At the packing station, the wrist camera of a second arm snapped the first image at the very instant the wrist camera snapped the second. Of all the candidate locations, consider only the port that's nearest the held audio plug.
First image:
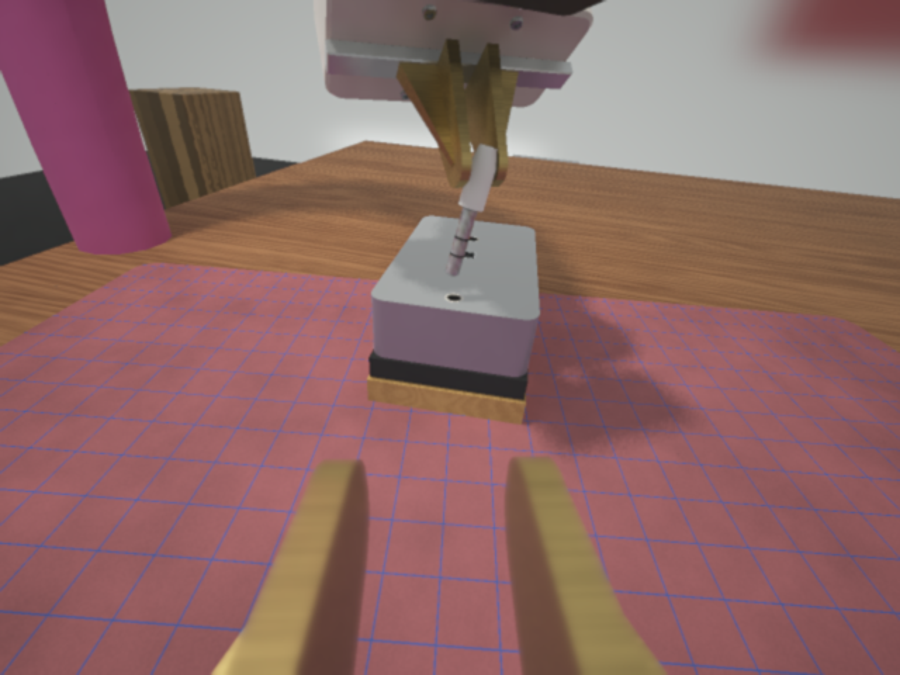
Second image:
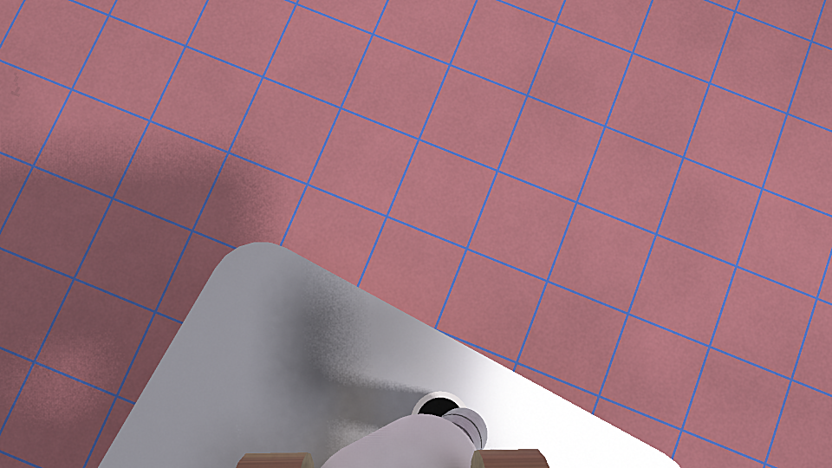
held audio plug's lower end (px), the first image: (451, 274)
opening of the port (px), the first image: (453, 297)
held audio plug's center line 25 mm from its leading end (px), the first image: (467, 219)
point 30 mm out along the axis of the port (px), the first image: (459, 234)
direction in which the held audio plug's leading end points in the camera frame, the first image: [-0.26, 0.84, 0.48]
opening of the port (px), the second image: (440, 421)
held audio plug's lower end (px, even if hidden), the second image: (463, 432)
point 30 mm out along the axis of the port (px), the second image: (459, 453)
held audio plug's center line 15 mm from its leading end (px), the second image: (446, 450)
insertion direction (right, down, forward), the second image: [-0.03, 0.15, 0.99]
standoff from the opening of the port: 12 mm
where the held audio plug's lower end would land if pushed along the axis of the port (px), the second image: (454, 422)
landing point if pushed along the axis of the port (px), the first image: (449, 298)
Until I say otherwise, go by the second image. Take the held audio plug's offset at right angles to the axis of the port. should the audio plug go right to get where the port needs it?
no
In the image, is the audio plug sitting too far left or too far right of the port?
Right
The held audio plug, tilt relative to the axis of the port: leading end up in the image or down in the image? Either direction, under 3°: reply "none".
none
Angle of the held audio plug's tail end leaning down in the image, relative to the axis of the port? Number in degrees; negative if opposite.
0
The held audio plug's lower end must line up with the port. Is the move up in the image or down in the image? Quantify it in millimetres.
0 mm
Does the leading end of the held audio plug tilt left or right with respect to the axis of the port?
right
